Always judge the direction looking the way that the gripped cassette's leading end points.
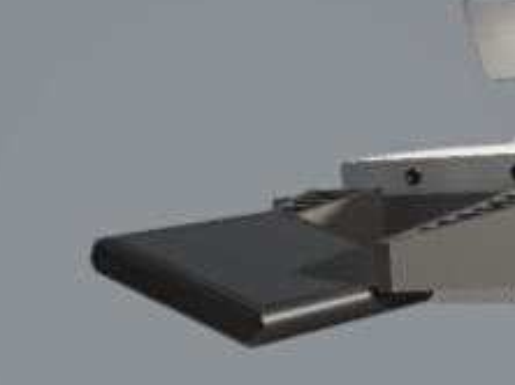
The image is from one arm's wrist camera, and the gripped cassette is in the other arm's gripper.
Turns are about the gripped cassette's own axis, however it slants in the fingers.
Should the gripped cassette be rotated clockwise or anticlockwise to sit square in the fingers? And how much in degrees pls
Clockwise, 20 degrees
